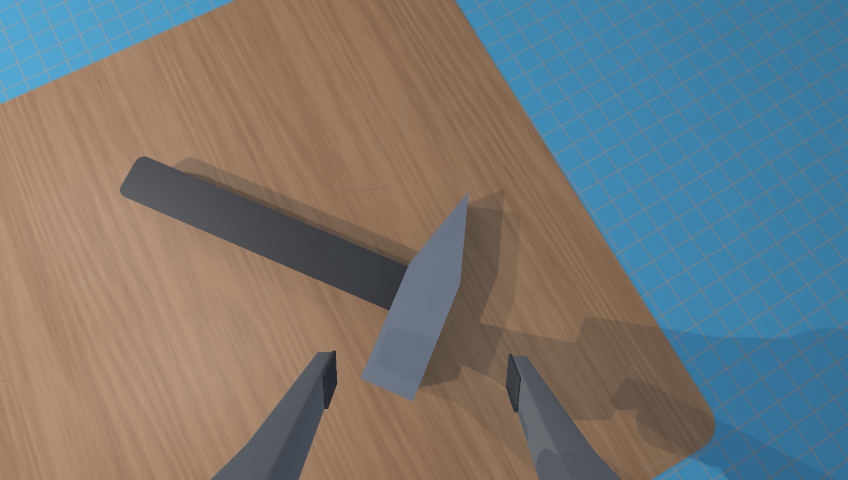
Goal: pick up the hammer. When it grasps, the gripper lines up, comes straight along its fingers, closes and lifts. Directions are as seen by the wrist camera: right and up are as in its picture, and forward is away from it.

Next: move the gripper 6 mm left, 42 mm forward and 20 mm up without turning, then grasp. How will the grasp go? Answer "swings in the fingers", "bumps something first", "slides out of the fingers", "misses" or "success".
swings in the fingers
